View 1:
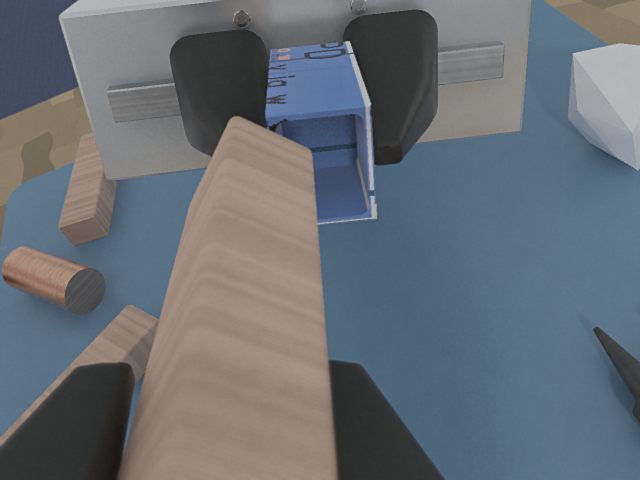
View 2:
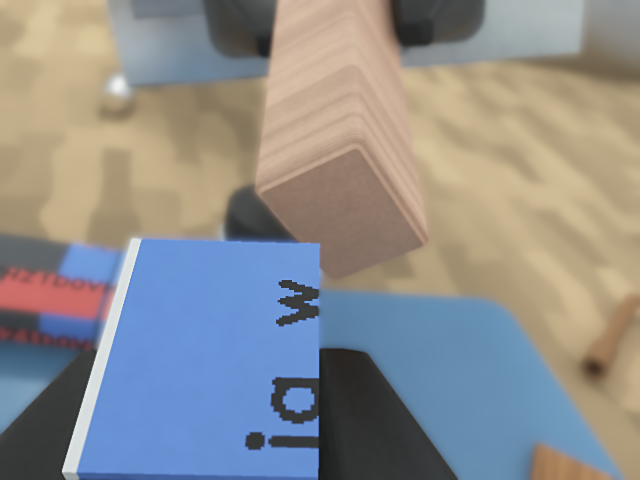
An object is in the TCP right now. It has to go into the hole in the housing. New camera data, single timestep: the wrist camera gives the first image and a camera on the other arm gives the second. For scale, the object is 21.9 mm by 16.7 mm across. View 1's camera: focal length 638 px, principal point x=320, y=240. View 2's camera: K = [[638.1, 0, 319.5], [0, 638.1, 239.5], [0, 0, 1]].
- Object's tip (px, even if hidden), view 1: x=250, y=178
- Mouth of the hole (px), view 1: x=324, y=170
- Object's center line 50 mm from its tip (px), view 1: x=230, y=358
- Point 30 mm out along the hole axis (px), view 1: x=332, y=244
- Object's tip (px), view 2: x=344, y=221
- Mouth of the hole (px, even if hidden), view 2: x=233, y=310
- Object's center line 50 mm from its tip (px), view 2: x=339, y=45
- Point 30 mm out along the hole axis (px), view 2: x=251, y=164
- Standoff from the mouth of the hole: 11.8 mm
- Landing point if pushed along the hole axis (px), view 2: x=347, y=286
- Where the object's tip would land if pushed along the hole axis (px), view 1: x=252, y=154
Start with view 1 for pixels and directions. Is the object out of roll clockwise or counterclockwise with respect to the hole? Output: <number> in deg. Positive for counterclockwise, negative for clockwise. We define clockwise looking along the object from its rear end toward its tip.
-33
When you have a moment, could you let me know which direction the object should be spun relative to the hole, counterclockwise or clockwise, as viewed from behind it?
Counterclockwise
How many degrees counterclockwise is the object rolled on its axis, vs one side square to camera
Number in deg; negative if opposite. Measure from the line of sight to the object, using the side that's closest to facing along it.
-19
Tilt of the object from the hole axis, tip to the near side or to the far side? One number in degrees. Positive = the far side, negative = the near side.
-1
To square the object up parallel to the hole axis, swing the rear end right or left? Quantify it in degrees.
0°
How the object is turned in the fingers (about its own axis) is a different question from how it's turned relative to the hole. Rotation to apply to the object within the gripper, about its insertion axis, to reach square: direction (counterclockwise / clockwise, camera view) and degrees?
counterclockwise, 26°
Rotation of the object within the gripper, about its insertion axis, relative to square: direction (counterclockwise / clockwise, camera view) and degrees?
clockwise, 26°
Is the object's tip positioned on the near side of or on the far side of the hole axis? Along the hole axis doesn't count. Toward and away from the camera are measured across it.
Near side
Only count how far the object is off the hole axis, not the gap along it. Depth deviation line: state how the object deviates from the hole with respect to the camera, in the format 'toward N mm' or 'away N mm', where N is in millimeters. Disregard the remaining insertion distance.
toward 3.8 mm
